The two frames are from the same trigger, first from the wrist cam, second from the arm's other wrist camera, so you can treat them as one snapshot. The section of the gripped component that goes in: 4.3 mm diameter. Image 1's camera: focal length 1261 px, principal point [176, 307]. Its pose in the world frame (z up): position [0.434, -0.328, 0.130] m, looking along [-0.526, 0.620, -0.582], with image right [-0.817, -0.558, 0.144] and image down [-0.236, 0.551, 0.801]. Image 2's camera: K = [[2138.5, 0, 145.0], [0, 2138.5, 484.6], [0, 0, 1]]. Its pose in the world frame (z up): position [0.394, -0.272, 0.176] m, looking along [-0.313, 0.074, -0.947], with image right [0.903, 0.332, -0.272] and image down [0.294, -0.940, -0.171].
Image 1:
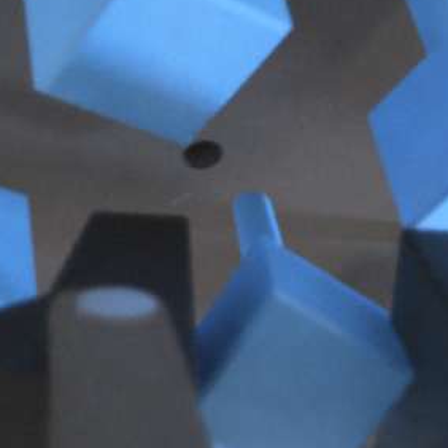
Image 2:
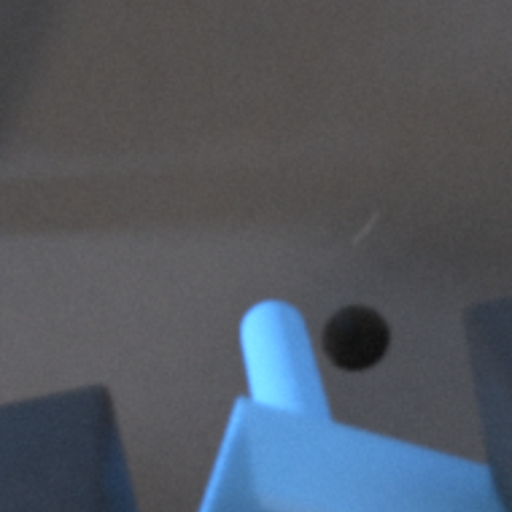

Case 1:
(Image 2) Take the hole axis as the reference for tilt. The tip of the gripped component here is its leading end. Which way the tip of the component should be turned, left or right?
It should be turned to the right.

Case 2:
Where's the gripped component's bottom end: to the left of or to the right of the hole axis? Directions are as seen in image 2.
Left

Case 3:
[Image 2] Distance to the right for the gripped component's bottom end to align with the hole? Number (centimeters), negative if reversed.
0.4

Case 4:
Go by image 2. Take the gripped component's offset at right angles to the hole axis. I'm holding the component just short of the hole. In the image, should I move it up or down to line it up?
up

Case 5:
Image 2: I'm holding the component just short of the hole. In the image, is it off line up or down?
down

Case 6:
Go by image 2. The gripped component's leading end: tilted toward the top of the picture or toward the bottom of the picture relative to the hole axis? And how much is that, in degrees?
Up, 31 deg

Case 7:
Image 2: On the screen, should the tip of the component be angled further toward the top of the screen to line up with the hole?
No
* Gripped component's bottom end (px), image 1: [252, 208]
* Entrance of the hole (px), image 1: [202, 155]
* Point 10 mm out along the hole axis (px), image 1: [216, 218]
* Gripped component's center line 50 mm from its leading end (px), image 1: [293, 385]
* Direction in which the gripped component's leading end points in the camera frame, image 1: [-0.01, -0.35, 0.94]
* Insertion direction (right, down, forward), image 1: [-0.14, -0.80, 0.58]
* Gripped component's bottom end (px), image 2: [273, 331]
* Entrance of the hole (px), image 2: [355, 338]
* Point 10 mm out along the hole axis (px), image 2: [329, 303]
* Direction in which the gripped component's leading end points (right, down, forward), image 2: [-0.01, -0.35, 0.94]
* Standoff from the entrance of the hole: 1.0 cm
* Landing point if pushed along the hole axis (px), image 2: [301, 363]
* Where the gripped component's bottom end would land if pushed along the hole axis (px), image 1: [237, 147]

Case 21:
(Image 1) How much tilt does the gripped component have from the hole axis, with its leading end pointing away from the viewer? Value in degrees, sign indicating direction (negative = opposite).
34
